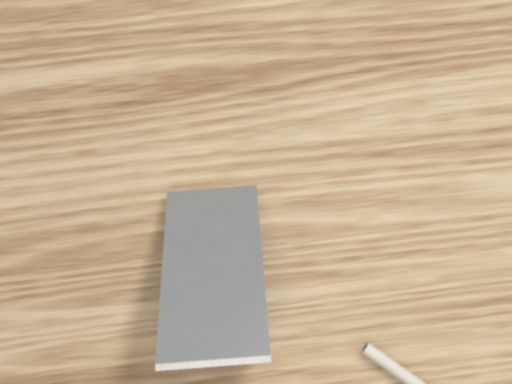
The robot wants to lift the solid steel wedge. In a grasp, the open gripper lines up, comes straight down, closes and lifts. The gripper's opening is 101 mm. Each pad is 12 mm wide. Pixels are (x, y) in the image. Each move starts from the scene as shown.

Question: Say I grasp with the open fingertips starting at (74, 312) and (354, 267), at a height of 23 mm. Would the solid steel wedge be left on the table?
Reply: No

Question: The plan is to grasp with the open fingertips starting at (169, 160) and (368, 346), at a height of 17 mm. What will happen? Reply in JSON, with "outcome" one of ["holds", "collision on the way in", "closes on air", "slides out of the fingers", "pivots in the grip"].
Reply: {"outcome": "slides out of the fingers"}

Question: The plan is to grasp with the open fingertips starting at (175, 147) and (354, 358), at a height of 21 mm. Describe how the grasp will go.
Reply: It slips out of the fingers as they lift.

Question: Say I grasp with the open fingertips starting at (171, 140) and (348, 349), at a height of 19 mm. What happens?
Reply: It slips out of the fingers as they lift.

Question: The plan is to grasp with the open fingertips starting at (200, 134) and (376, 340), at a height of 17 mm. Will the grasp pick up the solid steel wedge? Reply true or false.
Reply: false
